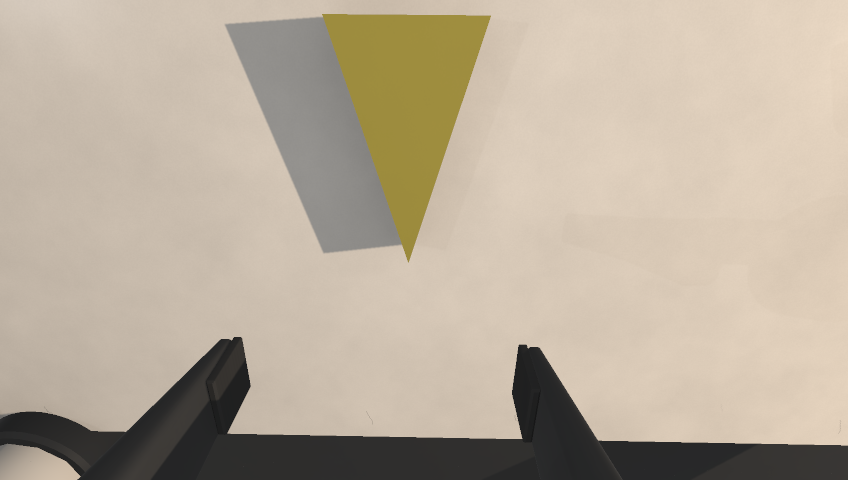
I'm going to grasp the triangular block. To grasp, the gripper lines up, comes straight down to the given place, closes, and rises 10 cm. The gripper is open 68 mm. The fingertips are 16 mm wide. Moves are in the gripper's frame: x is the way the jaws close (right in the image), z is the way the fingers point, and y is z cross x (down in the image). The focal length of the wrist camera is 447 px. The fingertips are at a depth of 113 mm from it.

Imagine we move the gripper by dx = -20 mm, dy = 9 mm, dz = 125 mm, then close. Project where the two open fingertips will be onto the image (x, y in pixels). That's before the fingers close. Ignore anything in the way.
(300, 212) and (432, 215)

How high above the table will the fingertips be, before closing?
13 mm

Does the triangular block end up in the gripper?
Yes.
